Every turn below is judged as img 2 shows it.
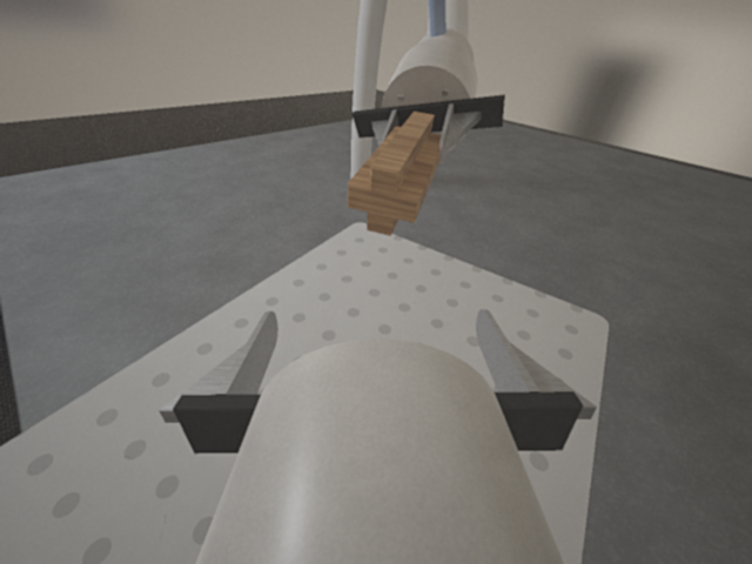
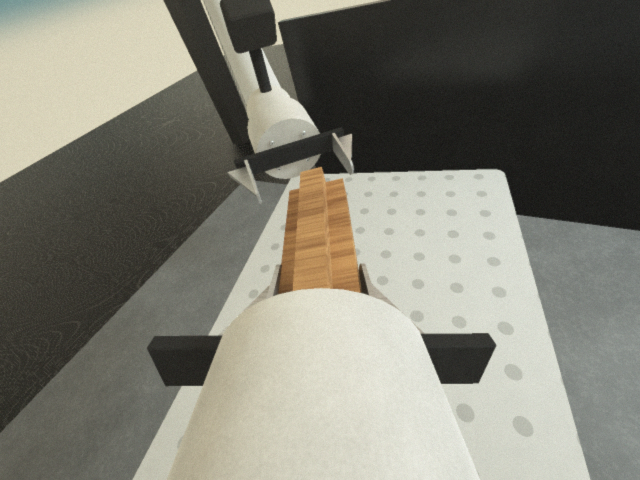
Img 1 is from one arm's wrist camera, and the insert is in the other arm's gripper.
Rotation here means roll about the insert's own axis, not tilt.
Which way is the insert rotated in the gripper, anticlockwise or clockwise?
Anticlockwise
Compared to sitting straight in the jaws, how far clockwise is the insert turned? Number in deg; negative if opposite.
-14
